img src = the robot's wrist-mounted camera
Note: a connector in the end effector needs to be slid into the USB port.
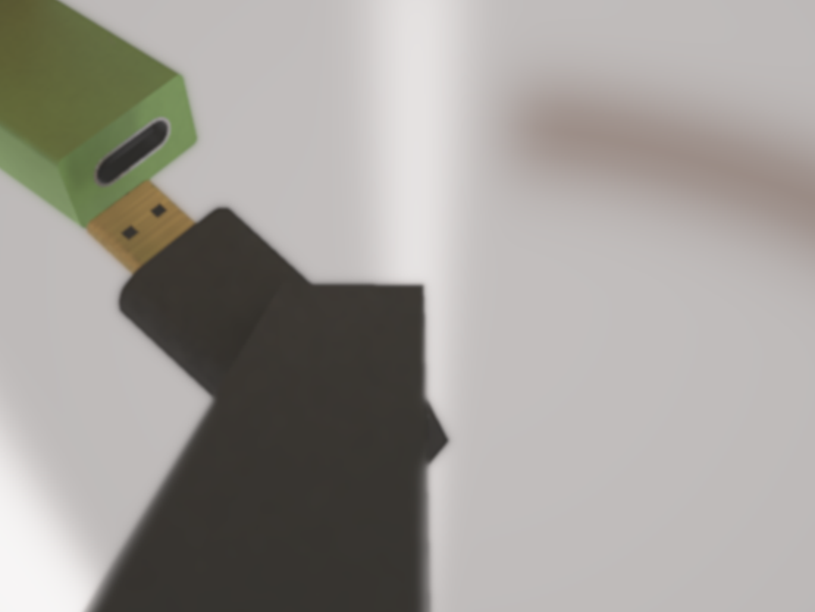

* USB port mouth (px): (132, 151)
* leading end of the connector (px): (117, 204)
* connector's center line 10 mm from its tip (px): (194, 275)
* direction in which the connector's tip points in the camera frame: [-0.74, -0.67, 0.05]
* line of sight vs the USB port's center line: 52 deg
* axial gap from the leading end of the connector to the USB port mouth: 0.0017 m
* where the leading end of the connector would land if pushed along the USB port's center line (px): (105, 195)
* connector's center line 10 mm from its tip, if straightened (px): (192, 256)
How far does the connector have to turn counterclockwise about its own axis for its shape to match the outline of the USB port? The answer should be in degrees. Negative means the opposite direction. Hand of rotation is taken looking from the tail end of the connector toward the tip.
5
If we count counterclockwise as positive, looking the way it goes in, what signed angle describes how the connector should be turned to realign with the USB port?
5°
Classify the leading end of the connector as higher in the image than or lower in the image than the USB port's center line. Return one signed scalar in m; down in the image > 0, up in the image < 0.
0.0050
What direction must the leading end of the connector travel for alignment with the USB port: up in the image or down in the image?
up
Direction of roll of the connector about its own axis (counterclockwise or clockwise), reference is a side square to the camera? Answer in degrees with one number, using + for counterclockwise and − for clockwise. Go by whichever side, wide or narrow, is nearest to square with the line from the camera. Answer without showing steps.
-25
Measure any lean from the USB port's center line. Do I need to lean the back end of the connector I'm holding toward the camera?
Yes.
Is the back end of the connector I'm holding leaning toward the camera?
No.
